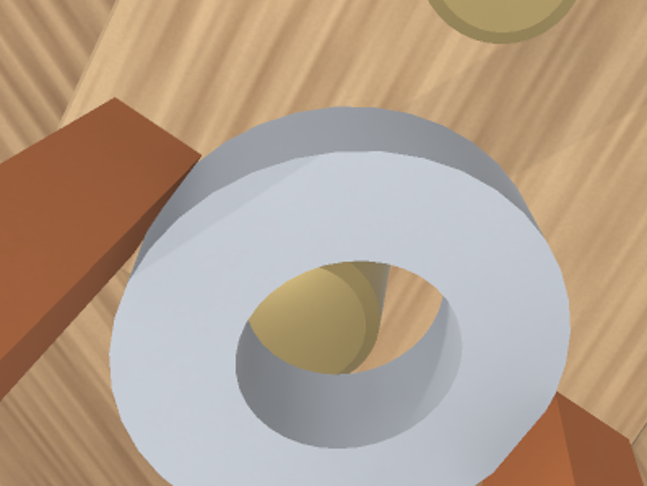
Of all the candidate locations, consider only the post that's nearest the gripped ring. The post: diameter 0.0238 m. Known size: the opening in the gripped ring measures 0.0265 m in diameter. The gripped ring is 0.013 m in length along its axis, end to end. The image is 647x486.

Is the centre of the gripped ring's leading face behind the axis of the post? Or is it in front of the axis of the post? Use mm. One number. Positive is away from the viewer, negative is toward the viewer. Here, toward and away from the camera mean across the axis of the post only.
-14.4
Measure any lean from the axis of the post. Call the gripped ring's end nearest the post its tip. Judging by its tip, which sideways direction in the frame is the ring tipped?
Left
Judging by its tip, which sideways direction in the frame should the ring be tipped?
Right
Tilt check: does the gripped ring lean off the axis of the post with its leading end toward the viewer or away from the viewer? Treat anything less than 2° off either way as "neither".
Toward
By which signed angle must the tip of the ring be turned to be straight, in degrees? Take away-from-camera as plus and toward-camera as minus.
+3°
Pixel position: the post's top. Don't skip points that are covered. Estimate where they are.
[301, 324]
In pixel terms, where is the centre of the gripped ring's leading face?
[346, 292]
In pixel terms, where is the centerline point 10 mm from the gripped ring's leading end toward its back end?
[350, 340]
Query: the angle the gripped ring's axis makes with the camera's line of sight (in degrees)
34
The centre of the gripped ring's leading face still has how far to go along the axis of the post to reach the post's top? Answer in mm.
13.0 mm
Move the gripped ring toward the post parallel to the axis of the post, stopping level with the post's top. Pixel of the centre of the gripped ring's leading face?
[357, 250]
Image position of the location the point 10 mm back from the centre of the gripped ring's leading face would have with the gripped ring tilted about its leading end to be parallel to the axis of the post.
[335, 332]
